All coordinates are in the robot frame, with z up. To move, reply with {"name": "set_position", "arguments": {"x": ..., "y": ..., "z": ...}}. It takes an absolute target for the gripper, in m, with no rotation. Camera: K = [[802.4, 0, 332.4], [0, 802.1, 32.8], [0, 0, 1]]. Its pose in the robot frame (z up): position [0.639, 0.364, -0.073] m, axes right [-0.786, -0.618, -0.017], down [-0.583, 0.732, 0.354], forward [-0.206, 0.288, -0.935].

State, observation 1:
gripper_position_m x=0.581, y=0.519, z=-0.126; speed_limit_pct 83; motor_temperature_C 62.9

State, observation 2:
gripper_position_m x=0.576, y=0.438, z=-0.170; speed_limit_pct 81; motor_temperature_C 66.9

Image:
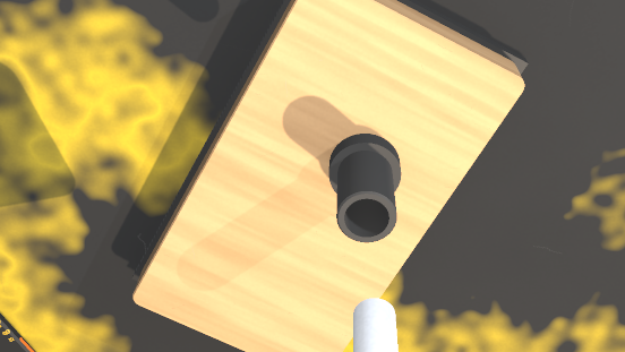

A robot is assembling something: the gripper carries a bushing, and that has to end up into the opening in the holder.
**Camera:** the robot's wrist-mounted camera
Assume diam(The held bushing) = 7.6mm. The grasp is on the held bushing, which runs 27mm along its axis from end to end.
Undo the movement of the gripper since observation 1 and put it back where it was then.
{"name": "set_position", "arguments": {"x": 0.581, "y": 0.519, "z": -0.126}}
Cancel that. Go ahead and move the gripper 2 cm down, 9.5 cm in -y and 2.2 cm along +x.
{"name": "set_position", "arguments": {"x": 0.598, "y": 0.343, "z": -0.190}}
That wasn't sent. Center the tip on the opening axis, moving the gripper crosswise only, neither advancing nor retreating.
{"name": "set_position", "arguments": {"x": 0.577, "y": 0.438, "z": -0.170}}
